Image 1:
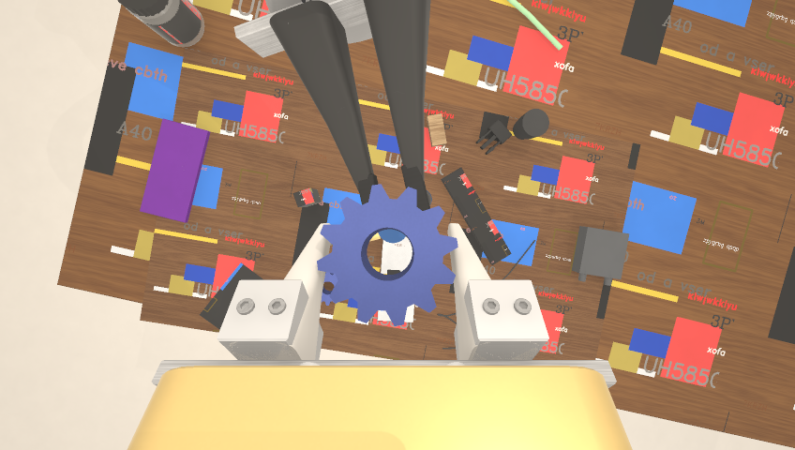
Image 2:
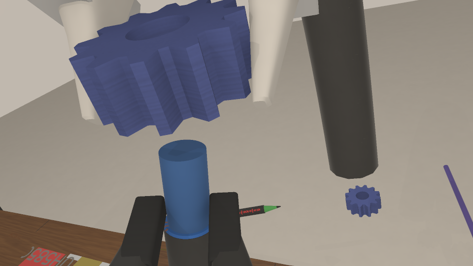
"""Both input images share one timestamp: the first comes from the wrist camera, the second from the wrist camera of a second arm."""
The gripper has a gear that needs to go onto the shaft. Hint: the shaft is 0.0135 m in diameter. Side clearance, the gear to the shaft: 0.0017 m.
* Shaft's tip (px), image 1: [392, 227]
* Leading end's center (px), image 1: [389, 251]
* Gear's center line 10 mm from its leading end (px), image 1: [388, 253]
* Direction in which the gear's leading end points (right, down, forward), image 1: [0.00, 0.07, 1.00]
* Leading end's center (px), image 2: [179, 89]
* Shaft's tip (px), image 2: [182, 149]
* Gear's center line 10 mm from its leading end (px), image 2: [167, 56]
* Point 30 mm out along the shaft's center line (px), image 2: [171, 41]
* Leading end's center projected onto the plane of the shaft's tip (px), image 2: [184, 139]
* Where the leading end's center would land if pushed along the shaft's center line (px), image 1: [396, 242]
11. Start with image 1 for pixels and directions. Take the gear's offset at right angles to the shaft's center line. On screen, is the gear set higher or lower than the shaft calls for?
lower
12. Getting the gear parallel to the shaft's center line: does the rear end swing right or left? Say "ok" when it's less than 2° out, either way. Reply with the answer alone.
Left
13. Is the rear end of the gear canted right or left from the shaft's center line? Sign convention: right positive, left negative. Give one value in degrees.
9
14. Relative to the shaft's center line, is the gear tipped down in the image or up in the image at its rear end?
Up
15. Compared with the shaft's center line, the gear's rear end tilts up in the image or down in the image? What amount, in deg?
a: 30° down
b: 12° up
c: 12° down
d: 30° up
b
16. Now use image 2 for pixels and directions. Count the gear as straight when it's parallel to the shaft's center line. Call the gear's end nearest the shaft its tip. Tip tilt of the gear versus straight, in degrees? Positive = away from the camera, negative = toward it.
+8°
